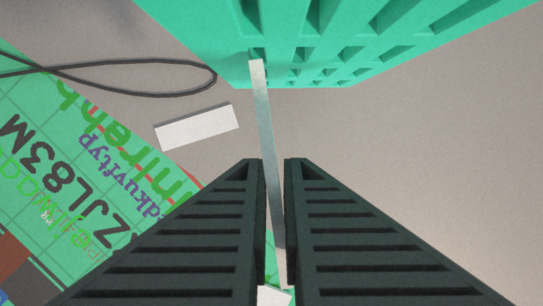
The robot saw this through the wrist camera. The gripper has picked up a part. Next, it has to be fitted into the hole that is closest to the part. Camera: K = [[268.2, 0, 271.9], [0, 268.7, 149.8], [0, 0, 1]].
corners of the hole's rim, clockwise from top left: (246, 48), (263, 47), (265, 64), (252, 64)
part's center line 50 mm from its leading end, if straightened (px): (260, 267)
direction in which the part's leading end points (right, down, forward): [-0.13, -0.98, -0.15]
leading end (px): (257, 64)
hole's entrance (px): (257, 57)
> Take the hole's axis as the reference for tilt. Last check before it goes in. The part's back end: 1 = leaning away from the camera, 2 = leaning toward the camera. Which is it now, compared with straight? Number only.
1
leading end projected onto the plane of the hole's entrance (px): (257, 57)
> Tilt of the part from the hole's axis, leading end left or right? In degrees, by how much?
left, 7.1°
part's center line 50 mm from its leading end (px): (284, 261)
